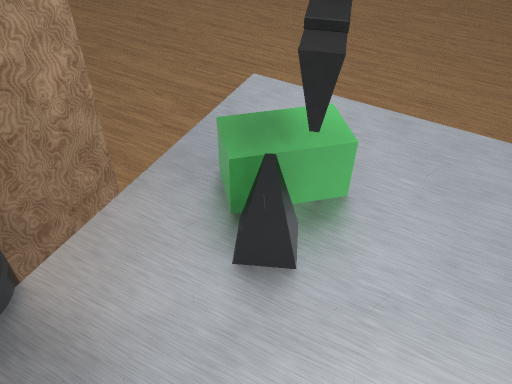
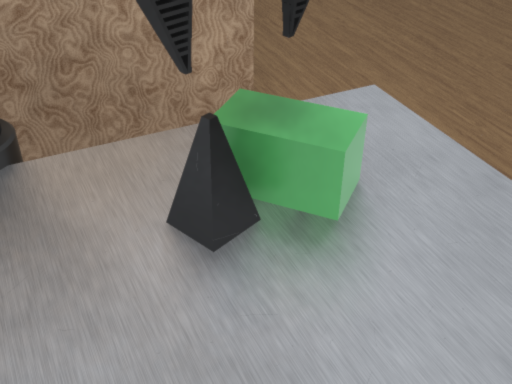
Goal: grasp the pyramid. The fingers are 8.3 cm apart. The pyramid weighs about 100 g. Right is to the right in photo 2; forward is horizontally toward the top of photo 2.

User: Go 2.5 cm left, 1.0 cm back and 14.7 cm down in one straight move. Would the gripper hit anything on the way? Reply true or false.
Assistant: true
